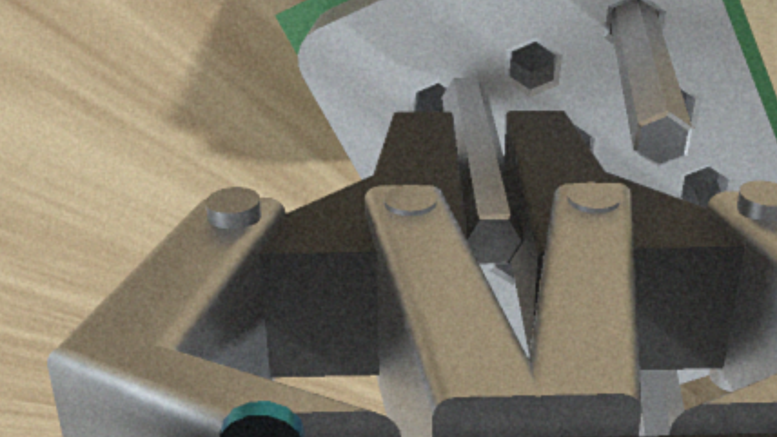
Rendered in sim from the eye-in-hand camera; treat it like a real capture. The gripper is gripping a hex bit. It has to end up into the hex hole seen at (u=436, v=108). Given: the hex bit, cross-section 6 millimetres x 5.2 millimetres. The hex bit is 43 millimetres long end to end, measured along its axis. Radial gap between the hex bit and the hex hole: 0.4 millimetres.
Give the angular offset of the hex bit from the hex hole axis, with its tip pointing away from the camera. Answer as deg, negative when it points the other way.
5

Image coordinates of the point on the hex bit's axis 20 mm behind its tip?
(476,151)

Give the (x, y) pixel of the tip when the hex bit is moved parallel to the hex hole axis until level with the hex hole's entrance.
(465,90)

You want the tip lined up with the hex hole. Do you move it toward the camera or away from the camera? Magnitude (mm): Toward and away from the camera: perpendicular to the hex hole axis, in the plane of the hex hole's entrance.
3.5 mm away

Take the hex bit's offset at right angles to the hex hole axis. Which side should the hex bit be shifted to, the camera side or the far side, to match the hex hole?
The far side, 3.5 mm.

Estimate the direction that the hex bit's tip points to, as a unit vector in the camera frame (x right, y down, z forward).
[-0.04, -0.39, 0.92]

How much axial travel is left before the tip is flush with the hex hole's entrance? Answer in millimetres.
2.0 mm

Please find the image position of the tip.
(464,95)

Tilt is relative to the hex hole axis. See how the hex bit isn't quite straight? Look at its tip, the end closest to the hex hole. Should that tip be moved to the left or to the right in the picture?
Right

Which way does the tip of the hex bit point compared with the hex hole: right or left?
Left

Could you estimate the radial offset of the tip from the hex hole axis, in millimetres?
4.8

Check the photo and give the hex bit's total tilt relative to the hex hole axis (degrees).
8
